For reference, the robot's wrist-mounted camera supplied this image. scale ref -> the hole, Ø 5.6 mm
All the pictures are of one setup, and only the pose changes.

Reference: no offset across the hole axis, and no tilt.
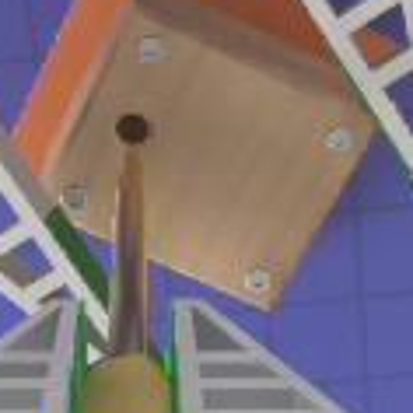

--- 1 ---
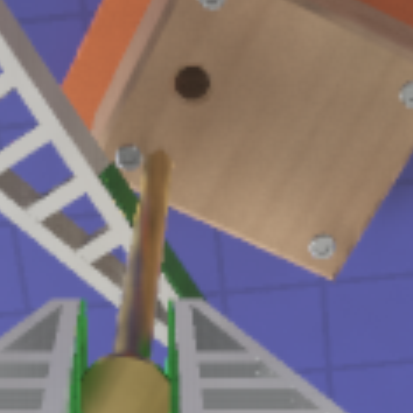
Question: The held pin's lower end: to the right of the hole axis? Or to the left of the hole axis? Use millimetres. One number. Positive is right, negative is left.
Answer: -5.2
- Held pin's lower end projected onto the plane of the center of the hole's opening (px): (160, 147)
